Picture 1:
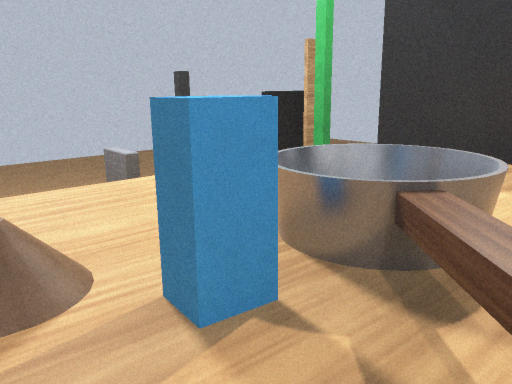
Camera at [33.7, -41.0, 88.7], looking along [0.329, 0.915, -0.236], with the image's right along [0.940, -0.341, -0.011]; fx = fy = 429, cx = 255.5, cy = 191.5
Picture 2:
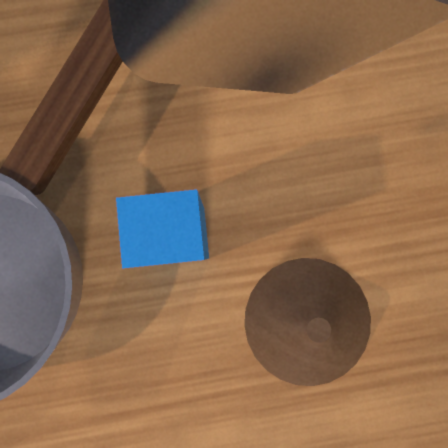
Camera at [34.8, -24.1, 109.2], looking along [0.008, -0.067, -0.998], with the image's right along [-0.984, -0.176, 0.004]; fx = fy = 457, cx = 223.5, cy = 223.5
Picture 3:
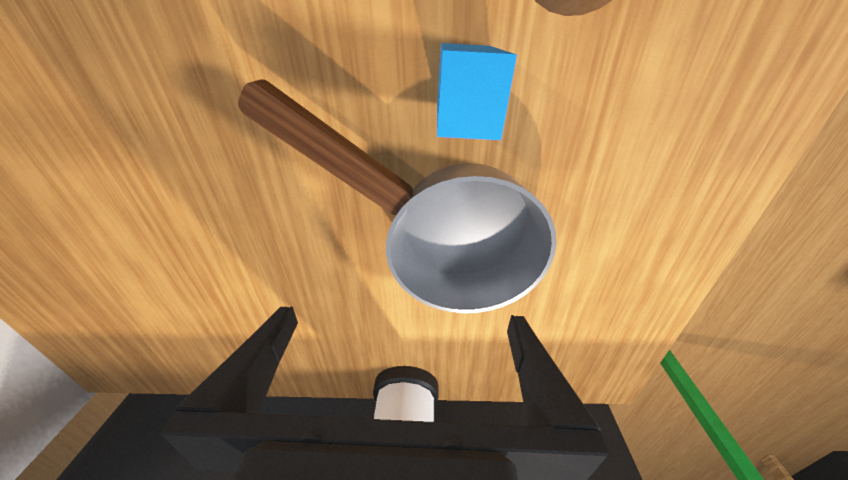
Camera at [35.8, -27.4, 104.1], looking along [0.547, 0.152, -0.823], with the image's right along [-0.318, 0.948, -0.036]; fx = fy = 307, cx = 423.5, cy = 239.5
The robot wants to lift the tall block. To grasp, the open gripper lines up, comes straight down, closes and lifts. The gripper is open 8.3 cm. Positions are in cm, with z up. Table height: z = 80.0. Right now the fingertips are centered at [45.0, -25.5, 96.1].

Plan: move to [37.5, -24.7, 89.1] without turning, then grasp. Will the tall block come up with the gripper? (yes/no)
no

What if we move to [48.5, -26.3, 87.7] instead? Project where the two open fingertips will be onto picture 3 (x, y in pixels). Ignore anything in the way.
[326, 249] and [449, 254]

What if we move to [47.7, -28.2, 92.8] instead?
[263, 285] and [424, 291]
